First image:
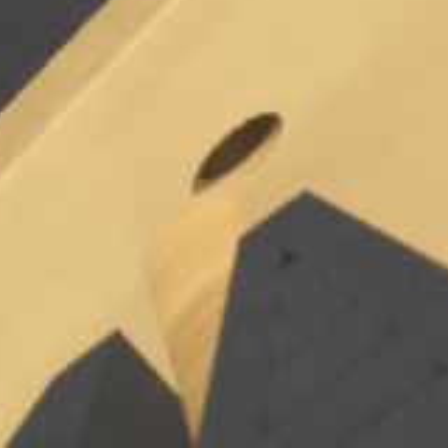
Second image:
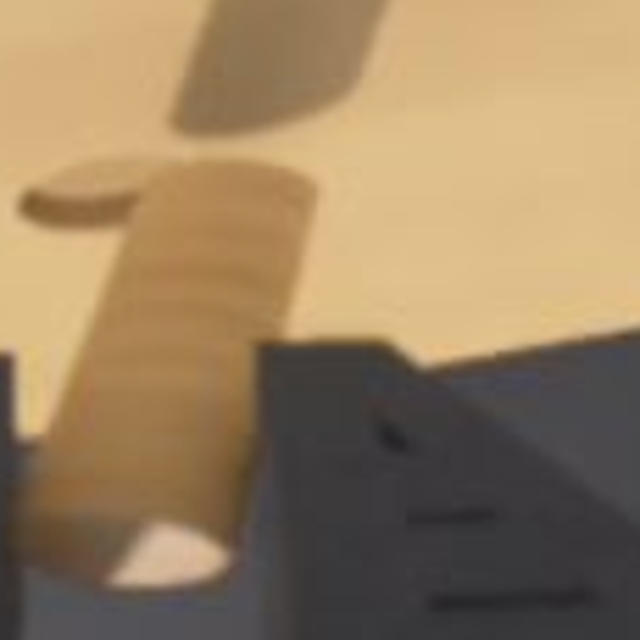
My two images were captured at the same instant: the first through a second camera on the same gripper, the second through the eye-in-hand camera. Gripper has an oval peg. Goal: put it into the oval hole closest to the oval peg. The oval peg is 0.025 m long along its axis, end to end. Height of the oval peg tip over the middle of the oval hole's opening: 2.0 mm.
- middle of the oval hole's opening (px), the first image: (237, 158)
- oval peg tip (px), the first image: (187, 229)
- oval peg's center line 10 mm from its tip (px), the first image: (211, 292)
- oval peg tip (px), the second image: (232, 186)
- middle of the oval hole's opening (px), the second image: (111, 192)
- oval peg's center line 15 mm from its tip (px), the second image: (171, 377)
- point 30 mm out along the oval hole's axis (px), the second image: (110, 630)
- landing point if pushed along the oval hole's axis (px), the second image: (230, 165)
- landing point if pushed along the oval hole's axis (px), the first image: (187, 214)
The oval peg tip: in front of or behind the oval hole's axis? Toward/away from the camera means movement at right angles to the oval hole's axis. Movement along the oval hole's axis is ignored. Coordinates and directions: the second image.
in front
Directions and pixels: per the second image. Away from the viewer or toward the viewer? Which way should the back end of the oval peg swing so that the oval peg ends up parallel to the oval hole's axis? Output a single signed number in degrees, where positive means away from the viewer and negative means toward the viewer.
-1
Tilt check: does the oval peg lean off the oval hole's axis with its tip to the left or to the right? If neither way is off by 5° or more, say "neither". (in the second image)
right
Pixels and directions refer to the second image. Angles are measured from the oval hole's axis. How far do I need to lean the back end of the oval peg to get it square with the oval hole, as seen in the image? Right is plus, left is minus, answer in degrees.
11°
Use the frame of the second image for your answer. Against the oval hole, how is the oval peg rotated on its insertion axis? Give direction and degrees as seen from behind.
Clockwise 9°
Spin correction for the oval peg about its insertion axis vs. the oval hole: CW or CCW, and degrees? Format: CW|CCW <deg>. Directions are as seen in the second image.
CCW 9
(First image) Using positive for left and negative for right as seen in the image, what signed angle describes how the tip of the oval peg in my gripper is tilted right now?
8°
